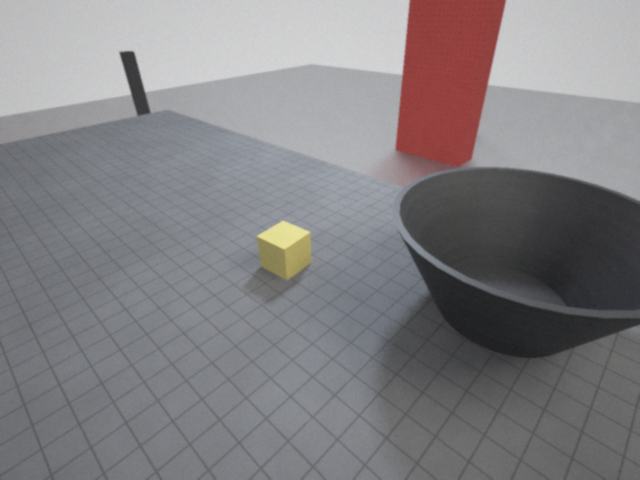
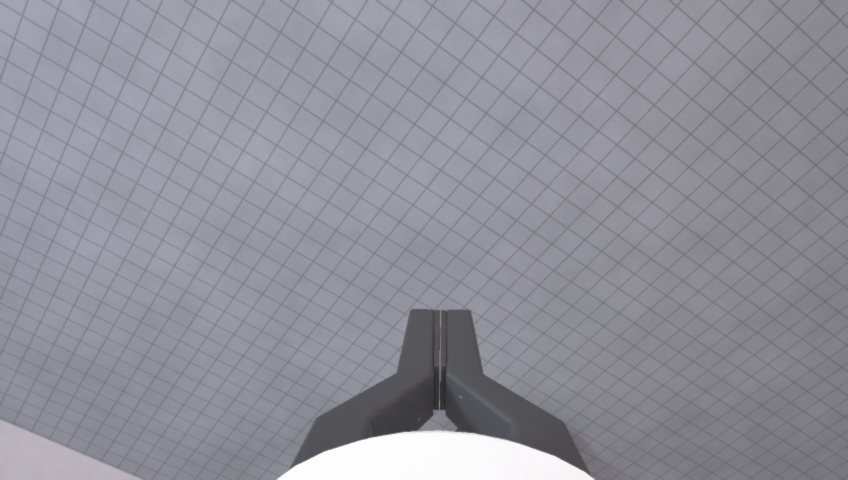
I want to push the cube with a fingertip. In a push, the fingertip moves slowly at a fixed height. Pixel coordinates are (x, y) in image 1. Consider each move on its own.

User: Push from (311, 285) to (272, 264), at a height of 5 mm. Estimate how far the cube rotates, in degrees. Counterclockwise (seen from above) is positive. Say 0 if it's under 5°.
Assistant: -58

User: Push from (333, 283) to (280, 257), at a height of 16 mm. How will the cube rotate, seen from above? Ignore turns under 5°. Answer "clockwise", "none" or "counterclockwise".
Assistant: clockwise

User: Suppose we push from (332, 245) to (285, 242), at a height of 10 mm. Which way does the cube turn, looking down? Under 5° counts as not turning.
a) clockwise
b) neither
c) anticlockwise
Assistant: c

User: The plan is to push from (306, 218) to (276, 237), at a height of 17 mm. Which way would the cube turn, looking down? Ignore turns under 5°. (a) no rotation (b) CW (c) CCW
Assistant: c

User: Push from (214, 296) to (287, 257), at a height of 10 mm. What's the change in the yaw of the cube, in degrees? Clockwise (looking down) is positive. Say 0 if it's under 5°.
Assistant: -31

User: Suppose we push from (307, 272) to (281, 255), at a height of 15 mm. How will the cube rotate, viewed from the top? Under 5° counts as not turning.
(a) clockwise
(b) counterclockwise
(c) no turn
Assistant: a
